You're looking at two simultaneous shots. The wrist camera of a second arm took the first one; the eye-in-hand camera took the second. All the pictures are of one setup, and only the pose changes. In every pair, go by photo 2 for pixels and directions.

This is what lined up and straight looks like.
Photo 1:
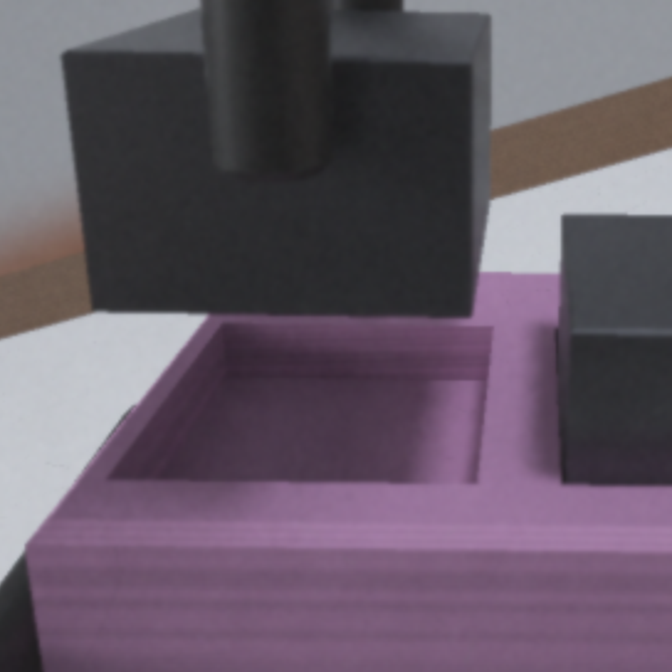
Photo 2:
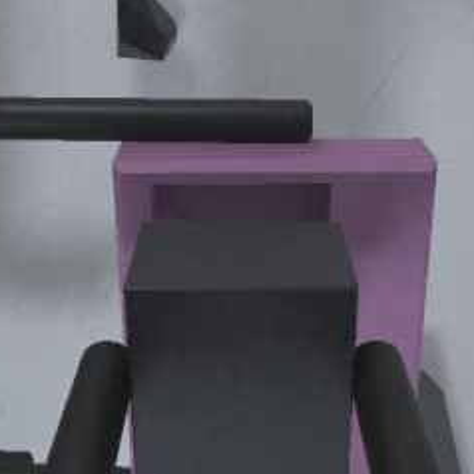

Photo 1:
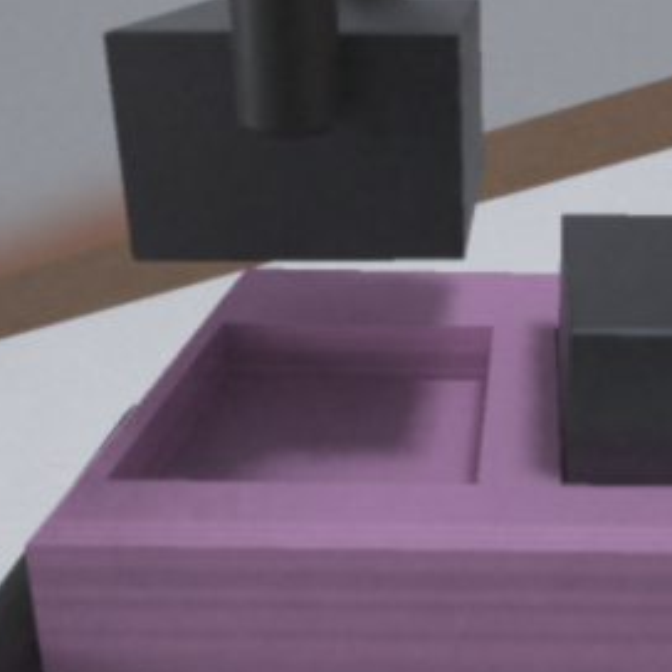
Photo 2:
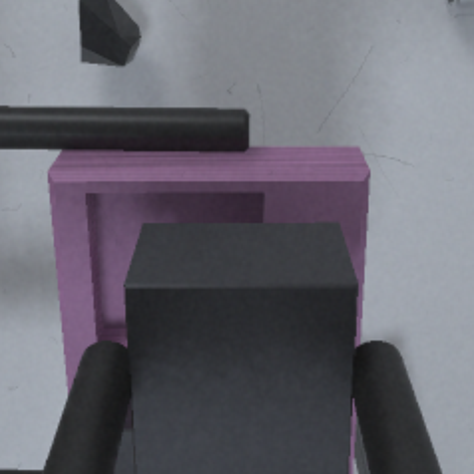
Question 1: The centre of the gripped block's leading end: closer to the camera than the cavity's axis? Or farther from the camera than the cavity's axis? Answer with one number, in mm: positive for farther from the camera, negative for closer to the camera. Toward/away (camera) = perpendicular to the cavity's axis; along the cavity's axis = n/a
-2.6

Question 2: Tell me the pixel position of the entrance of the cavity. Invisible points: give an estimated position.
(177,272)

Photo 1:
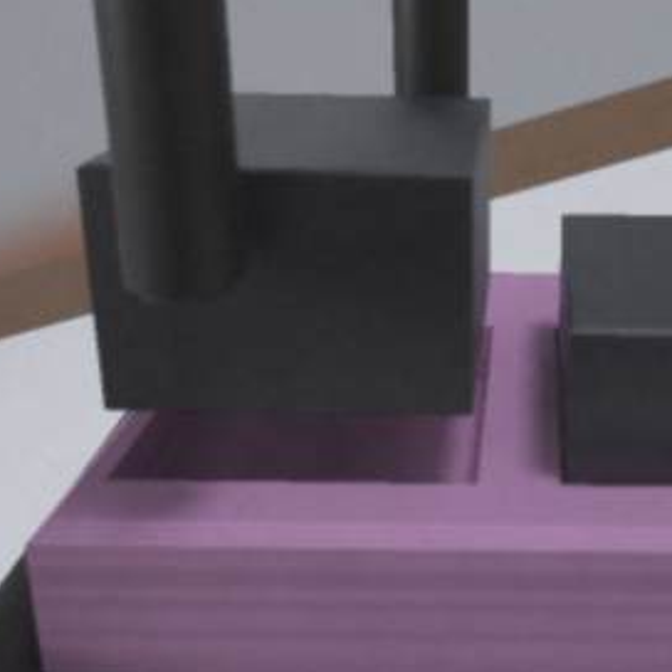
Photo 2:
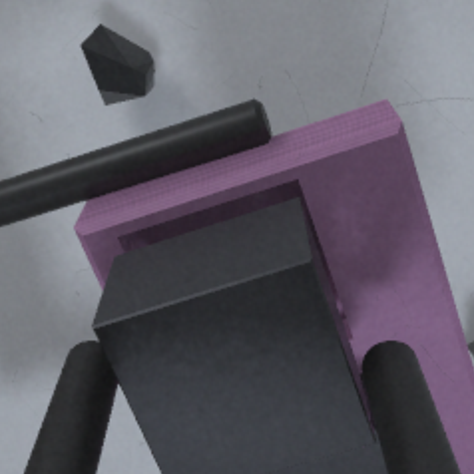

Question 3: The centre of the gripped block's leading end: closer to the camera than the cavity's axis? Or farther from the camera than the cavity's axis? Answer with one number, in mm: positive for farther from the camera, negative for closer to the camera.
0.0

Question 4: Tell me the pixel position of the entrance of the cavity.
(238,289)

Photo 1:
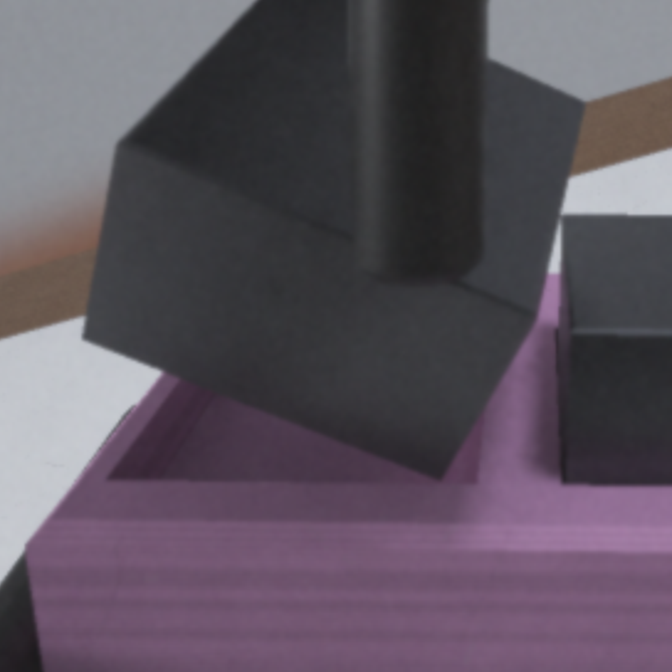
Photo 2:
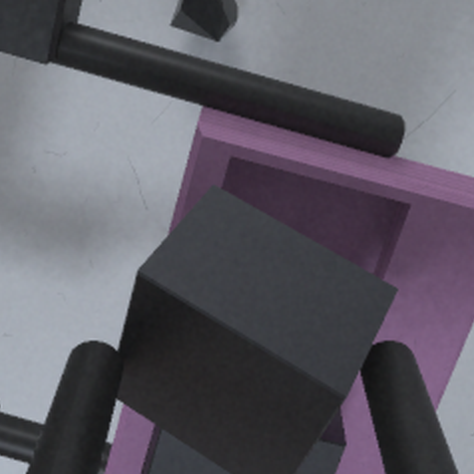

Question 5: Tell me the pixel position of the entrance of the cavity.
(294,262)
